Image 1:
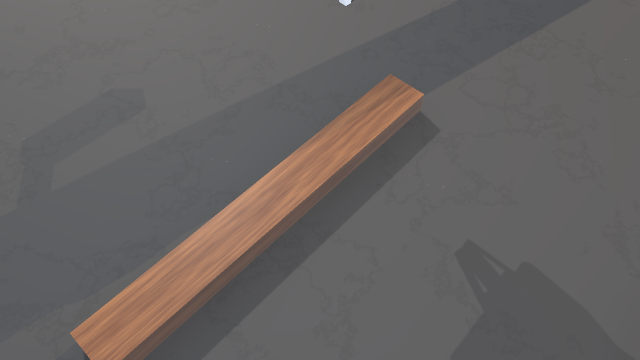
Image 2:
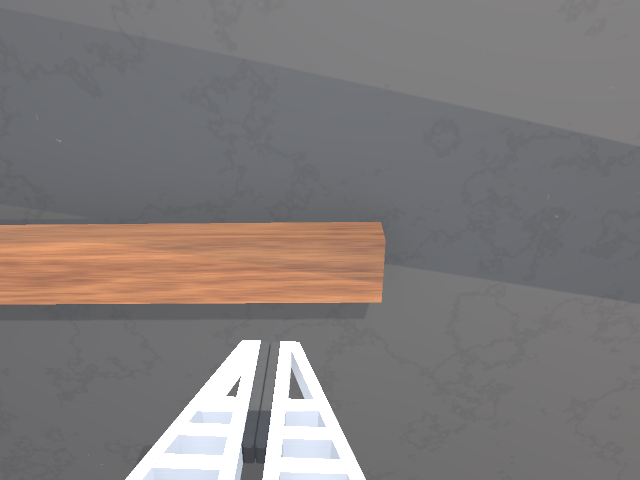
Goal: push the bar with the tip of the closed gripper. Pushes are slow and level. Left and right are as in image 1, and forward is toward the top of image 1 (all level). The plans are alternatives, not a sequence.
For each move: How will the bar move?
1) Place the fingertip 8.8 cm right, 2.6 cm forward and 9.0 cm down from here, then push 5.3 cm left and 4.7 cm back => It slides along with almost no turn.
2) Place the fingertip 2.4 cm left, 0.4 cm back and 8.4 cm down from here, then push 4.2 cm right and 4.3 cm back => It slides, and turns clockwise by about 15° (seen from above).
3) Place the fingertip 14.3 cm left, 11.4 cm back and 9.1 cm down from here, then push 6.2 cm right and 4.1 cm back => It slides, and turns counterclockwise by about 15° (seen from above).
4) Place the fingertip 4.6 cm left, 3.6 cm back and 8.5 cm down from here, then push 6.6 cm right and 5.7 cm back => It slides, and turns clockwise by about 25° (seen from above).
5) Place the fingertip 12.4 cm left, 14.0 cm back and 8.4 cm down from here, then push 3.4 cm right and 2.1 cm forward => It slides along with almost no turn.
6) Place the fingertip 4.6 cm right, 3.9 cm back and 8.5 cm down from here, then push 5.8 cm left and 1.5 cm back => It slides, and turns counterclockwise by about 10° (seen from above).
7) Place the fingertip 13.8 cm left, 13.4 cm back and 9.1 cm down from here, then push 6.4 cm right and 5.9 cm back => It slides, and turns counterclockwise by about 25° (seen from above).
